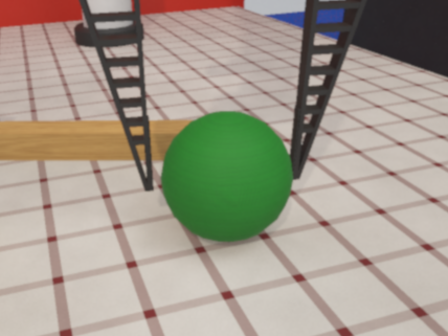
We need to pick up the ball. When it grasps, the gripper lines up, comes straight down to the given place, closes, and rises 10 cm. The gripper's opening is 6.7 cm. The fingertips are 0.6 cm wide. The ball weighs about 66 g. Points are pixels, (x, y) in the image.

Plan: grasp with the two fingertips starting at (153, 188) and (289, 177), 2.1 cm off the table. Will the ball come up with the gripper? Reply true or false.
true
